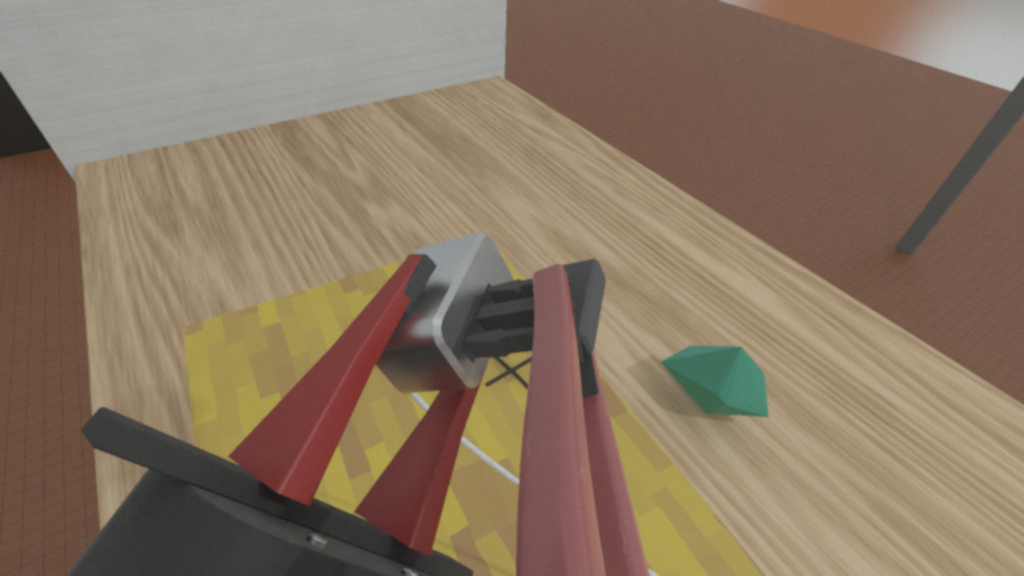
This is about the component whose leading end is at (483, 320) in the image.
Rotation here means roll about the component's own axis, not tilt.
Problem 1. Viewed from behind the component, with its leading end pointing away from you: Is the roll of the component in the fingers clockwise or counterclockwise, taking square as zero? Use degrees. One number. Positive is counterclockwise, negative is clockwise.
0.0
